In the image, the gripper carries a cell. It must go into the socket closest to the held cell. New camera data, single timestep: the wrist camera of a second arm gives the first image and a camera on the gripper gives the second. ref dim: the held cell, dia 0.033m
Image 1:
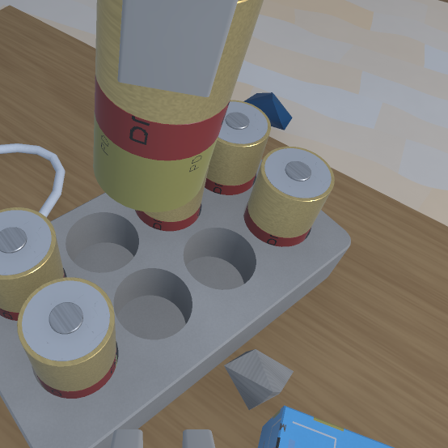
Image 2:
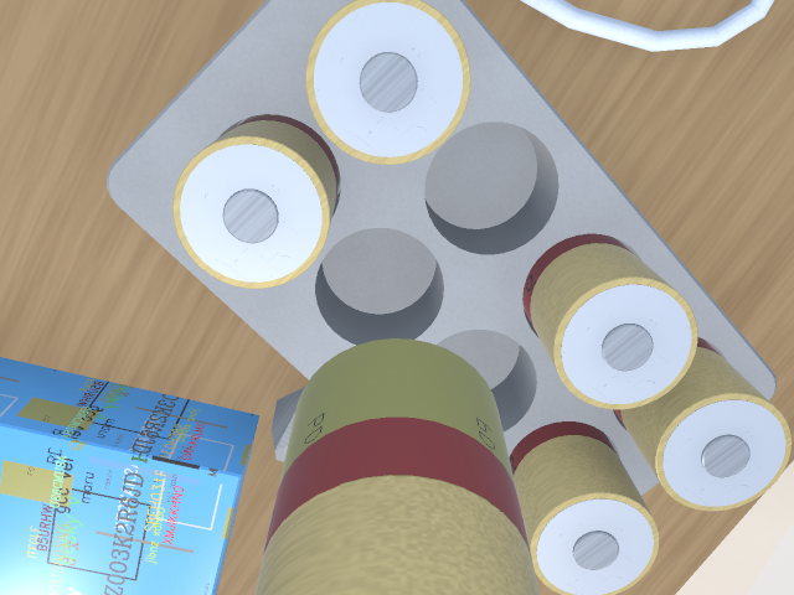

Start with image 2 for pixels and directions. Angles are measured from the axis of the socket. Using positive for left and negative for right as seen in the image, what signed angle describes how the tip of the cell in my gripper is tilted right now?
-2°
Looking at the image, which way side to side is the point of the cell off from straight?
Right
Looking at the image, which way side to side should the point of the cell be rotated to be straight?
Left
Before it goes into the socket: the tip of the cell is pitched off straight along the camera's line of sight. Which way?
Toward the lens
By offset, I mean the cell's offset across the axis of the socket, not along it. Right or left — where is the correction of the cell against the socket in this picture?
Left
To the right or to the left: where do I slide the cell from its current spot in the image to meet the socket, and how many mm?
To the left, 2.5 mm
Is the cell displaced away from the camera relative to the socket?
No
